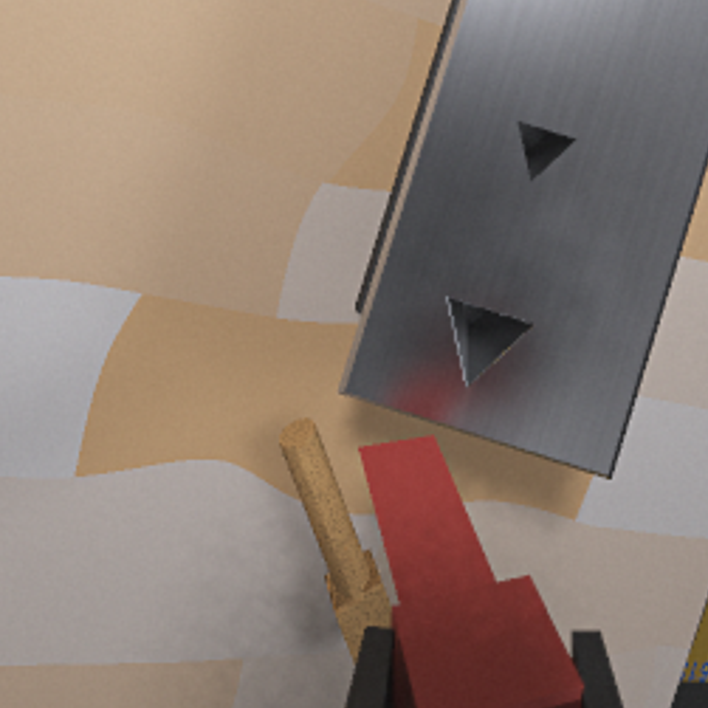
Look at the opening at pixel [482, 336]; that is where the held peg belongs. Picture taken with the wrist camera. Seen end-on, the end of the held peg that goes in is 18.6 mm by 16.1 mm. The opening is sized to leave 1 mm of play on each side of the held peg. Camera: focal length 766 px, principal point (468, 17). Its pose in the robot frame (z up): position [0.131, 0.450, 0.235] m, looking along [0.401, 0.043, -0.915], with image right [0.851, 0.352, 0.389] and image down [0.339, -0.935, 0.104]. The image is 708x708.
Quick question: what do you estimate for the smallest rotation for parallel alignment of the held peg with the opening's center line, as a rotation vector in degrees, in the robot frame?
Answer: [1, -18, 0]
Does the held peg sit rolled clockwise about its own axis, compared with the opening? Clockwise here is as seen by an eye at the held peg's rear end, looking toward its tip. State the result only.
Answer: No
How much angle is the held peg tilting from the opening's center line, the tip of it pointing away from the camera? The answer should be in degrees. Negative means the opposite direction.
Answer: -5
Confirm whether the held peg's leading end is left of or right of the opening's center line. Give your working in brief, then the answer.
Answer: Tip at (396, 462), opening at (482, 336)
Gap along the axis ≈ 2.4 mm
Pushed straight in, it lands at (396, 456)
Its miss has a component of 76.4 px left
Scale that way ≈ 4.09 px/mm
Offset = 76.4 / 4.09 = 18.7 mm
So: Left
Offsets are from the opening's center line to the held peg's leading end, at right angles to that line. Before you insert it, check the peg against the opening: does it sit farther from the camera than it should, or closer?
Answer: Farther
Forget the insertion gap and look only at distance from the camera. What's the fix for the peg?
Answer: Move it toward the camera.
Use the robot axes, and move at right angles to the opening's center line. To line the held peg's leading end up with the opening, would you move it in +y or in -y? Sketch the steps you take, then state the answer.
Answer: Move right ≈ 18.7 mm, along [0.87, 0.28, 0.40]
Move away from the camera ≈ -30.6 mm, along [0.26, -0.96, 0.09]
y: 18.7 × 0.28 + -30.6 × -0.96 = 34.6 mm
So: +y
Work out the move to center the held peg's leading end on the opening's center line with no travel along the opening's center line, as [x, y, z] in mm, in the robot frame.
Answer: [8.2, 34.6, 4.6]
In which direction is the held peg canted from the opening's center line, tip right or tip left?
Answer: Left
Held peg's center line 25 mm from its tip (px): (420, 537)
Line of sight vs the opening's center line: 21°
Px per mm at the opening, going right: 4.1
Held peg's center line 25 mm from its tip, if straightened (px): (384, 529)
